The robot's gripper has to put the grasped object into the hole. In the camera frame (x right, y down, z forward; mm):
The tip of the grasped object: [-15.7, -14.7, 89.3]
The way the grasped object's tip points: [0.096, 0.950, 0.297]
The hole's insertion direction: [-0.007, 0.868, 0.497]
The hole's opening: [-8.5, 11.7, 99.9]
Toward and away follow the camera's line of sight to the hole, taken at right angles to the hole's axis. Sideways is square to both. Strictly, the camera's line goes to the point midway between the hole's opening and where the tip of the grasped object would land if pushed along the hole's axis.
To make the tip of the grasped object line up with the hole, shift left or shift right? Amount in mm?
Right, 6.8 mm
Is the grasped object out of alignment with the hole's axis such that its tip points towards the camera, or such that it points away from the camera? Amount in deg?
Towards, 13 degrees
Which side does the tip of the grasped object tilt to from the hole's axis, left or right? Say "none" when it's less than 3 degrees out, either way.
Right
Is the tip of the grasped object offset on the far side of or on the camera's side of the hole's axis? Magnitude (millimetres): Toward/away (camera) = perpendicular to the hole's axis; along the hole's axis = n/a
Far side, 4.9 mm
